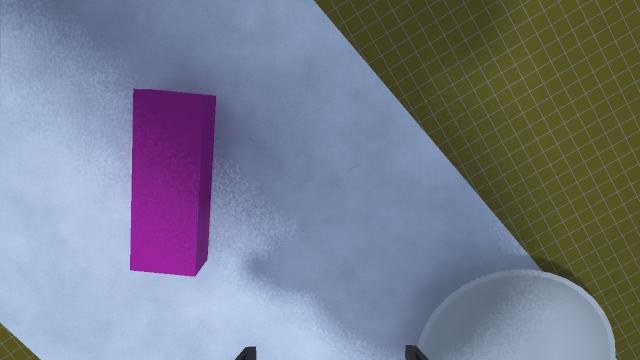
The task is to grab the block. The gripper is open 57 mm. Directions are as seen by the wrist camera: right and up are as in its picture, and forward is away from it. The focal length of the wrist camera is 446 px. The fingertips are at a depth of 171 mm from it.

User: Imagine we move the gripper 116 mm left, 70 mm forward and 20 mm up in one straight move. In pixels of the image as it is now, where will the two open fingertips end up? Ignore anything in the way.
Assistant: (59, 264) and (164, 263)

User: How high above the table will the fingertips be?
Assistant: 36 mm

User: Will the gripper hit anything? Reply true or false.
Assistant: false

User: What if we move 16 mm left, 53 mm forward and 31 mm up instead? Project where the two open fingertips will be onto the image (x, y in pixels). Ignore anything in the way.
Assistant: (238, 250) and (352, 249)
